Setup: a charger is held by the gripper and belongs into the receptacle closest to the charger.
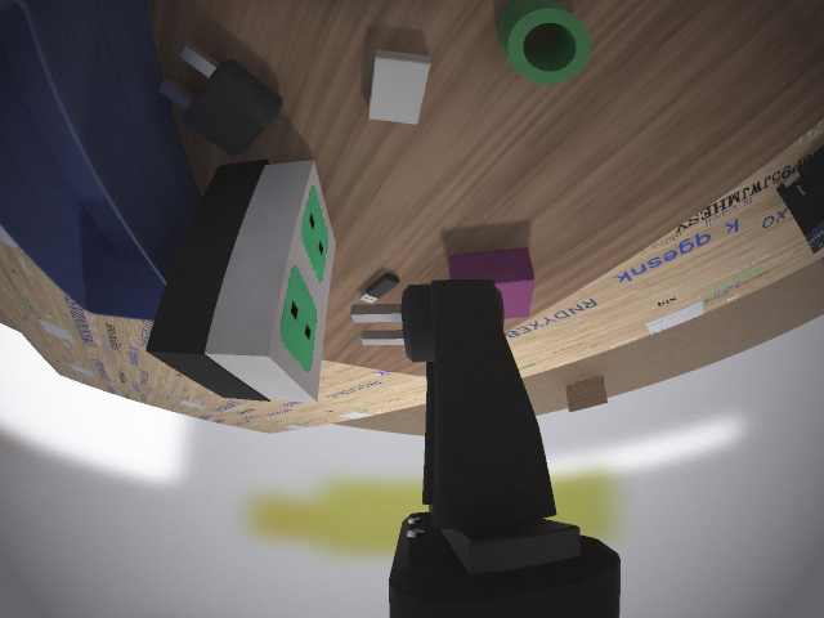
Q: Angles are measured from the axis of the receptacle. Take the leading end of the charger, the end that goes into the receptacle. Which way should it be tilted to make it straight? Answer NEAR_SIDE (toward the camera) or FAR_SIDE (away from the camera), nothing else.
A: NEAR_SIDE
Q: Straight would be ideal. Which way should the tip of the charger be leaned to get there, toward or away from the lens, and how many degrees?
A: Toward the lens, 2°
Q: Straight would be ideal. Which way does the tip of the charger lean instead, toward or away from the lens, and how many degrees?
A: Away from the lens, 2°
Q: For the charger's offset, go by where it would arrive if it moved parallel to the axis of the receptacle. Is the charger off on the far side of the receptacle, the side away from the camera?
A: No
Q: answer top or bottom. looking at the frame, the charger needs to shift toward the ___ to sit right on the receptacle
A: top
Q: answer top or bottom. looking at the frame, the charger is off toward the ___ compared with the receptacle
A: bottom
